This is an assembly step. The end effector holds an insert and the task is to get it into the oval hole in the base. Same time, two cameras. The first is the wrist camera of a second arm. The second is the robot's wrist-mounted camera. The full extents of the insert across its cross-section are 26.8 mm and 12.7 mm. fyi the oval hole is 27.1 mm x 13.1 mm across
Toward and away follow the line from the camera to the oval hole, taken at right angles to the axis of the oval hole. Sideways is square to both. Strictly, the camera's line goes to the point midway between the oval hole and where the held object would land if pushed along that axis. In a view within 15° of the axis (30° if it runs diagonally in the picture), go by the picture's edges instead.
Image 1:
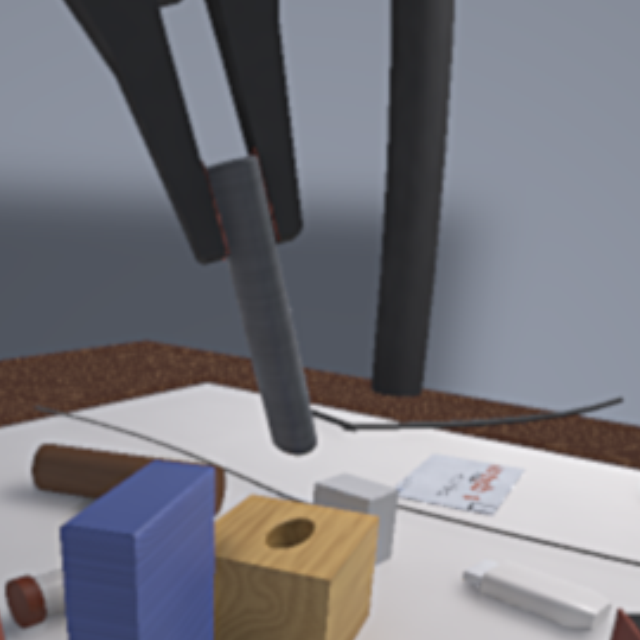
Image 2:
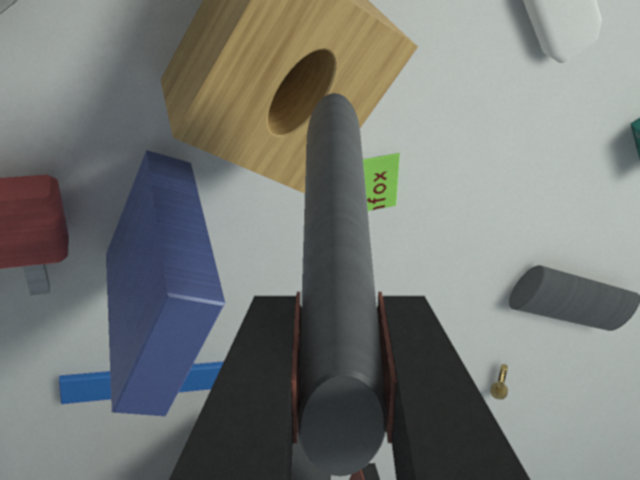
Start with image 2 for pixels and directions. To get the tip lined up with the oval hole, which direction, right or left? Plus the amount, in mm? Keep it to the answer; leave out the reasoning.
left, 0.6 mm

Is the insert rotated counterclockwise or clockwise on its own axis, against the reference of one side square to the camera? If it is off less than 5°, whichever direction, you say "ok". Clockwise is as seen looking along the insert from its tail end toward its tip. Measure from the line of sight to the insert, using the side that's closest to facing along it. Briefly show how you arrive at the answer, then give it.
Across its tip, its midline runs from (308, 143) to (358, 143)
Square to the camera, that would run from (308, 144) to (358, 142)
So it's rolled about 2° clockwise
=> ok

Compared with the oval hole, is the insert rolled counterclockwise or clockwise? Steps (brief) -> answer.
Across its tip, its midline runs from (308, 143) to (358, 143)
Matched to the oval hole, that would run from (313, 131) to (353, 155)
So it's rolled about 35° counterclockwise
=> counterclockwise
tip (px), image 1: (294, 440)
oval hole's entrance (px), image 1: (290, 532)
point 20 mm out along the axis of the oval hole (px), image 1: (293, 470)
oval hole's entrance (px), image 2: (301, 94)
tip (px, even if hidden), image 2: (333, 143)
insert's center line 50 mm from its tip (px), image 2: (338, 299)
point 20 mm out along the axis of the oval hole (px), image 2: (321, 129)
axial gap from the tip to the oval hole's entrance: 29.0 mm
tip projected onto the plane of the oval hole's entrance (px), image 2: (301, 91)
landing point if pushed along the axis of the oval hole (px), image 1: (289, 531)

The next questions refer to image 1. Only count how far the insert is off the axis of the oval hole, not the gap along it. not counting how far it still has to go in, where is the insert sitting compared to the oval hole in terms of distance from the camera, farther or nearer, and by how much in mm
farther, 1.0 mm
